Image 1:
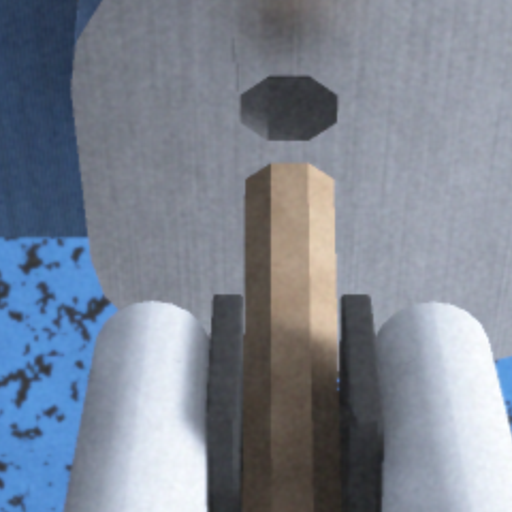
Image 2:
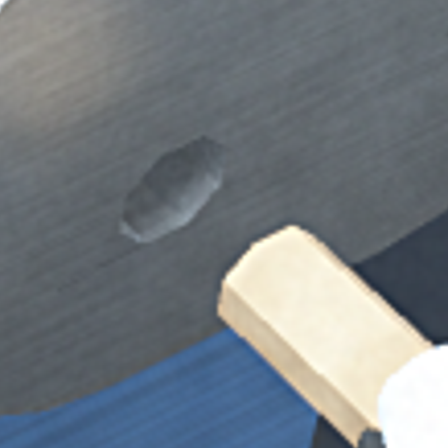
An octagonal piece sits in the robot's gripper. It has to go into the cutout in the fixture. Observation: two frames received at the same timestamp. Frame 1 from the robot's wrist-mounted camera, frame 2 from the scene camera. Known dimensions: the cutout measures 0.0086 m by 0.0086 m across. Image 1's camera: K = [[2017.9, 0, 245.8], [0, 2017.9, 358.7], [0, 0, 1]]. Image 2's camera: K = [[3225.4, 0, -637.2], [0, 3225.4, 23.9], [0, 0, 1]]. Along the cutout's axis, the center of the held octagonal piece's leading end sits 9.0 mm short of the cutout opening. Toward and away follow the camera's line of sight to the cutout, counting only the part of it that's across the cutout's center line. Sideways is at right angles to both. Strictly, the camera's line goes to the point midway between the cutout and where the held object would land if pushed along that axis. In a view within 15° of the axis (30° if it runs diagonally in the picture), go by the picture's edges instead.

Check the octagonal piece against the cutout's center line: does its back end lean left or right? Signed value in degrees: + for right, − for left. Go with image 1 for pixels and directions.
0
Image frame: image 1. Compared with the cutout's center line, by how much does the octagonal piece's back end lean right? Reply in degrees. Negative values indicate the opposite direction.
0
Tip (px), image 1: (289, 190)
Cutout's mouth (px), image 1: (288, 109)
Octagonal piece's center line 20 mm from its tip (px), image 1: (290, 387)
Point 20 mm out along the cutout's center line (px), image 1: (289, 293)
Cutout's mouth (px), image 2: (174, 190)
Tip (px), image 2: (265, 273)
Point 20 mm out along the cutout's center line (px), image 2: (377, 385)
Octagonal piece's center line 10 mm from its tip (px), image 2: (369, 373)
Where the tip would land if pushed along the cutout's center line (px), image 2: (176, 188)
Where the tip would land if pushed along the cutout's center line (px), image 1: (288, 110)
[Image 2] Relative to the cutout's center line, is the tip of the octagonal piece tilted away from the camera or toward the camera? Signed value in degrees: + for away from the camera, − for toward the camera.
0
